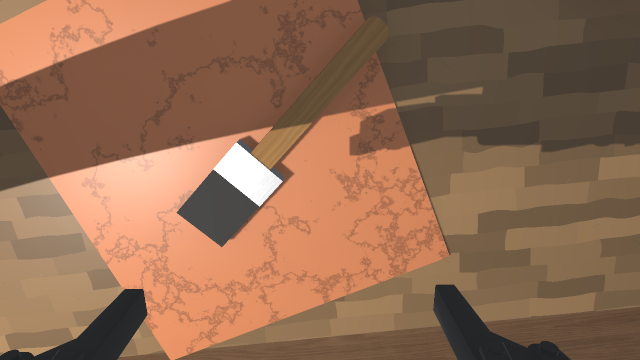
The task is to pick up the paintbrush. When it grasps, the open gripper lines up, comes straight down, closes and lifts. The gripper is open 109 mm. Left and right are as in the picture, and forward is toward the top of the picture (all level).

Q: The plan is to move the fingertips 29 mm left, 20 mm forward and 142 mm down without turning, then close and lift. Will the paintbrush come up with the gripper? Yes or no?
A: Yes

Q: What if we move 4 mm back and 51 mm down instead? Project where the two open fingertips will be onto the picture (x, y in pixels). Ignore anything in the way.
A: (189, 249) and (403, 246)

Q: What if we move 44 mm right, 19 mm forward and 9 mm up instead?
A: (257, 268) and (576, 263)

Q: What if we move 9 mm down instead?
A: (155, 288) and (427, 284)

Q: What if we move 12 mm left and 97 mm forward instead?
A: (63, 26) and (424, 23)

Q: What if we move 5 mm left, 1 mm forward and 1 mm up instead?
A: (129, 303) and (421, 298)

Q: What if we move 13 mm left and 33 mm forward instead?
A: (95, 221) and (405, 217)

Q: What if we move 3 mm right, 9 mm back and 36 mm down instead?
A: (187, 274) and (416, 270)
